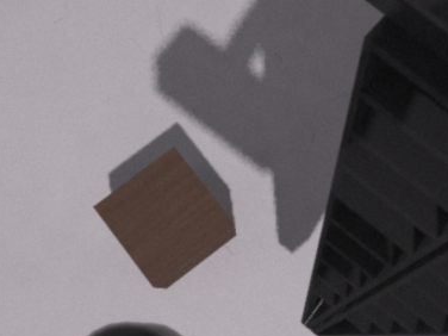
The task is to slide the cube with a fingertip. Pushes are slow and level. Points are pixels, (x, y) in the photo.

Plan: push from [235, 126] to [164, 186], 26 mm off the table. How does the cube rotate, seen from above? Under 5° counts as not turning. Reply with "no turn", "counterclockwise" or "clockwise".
counterclockwise
